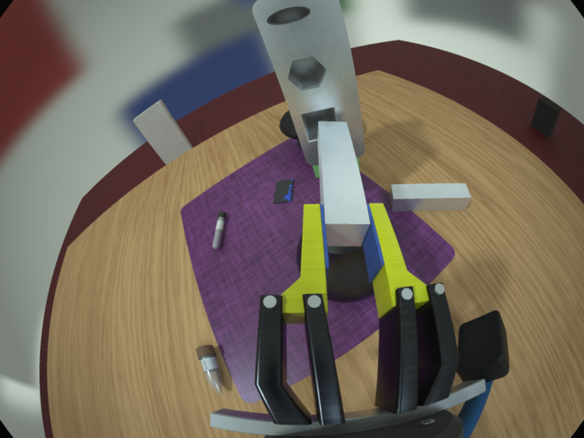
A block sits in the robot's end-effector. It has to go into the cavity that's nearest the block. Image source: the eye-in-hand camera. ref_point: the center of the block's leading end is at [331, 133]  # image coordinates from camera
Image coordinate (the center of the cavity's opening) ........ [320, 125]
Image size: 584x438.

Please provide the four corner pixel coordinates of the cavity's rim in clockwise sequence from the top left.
[301, 115], [333, 107], [339, 135], [309, 141]
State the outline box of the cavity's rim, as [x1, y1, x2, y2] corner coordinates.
[301, 107, 339, 141]
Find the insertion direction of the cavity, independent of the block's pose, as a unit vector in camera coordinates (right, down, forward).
[0.00, -0.80, 0.60]
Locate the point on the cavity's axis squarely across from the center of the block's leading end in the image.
[322, 130]
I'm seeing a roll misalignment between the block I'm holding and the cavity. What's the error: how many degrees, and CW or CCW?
14° CW
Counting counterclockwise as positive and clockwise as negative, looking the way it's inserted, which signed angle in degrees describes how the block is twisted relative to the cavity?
-14°
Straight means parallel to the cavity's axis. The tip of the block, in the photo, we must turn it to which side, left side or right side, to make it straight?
left
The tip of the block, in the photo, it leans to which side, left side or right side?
right
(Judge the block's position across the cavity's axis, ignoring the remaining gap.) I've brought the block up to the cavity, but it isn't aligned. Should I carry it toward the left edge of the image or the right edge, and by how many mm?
The left edge, 6.5 mm
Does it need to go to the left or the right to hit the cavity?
left
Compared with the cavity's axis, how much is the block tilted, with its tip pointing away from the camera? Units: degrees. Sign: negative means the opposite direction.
-1
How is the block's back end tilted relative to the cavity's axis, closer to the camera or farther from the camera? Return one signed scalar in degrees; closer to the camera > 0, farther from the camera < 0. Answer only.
-1
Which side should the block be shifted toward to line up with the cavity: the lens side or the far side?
the lens side
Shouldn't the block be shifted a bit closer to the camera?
Yes
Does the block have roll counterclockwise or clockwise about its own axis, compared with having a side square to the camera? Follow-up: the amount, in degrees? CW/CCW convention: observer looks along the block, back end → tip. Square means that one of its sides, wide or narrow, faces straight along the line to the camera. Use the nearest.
11° clockwise
